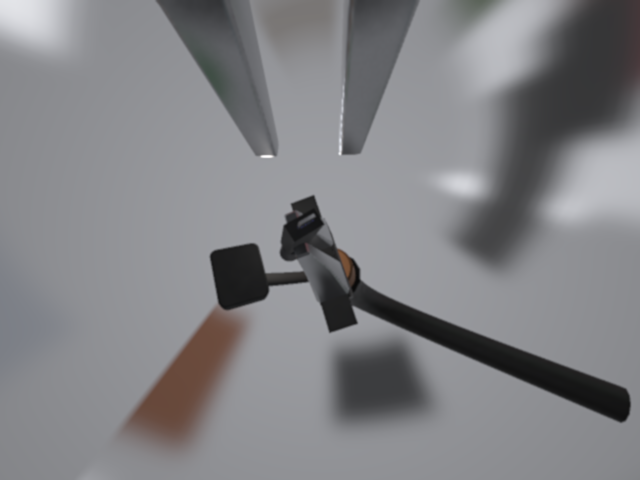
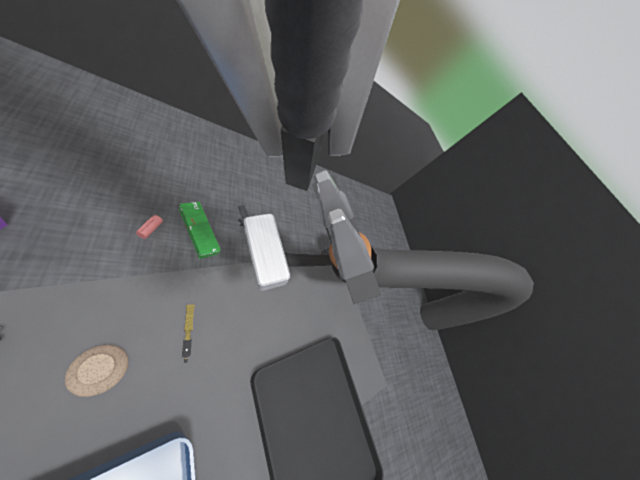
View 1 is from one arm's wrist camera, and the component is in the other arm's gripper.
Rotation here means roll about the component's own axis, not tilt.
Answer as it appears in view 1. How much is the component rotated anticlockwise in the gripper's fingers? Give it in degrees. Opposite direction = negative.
18
